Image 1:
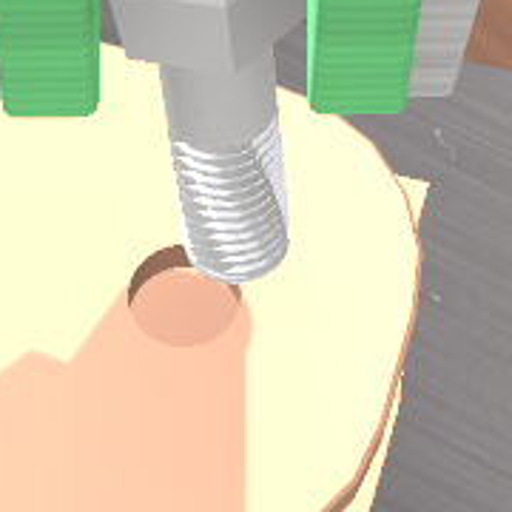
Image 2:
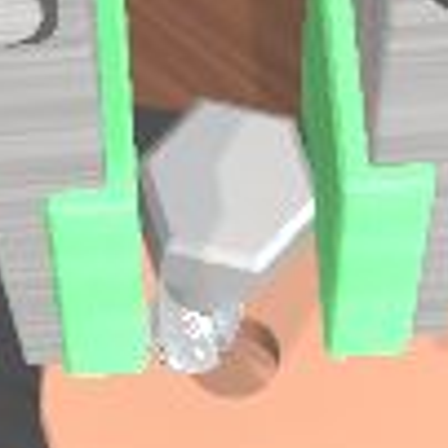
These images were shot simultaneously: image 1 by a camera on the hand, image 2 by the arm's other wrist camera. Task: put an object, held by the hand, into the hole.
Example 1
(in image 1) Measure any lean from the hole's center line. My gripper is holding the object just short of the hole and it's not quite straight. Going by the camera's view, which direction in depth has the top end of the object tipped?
Away from the camera
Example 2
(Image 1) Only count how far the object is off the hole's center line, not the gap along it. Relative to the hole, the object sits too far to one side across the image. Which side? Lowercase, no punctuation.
right
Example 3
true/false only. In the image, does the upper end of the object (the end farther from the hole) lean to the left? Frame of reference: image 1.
true
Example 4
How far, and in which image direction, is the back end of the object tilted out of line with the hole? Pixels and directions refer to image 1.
5° to the left
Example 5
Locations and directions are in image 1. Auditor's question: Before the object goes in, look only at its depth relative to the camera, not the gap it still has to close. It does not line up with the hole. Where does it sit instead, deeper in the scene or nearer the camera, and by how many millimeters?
Deeper in the scene, 1.1 mm
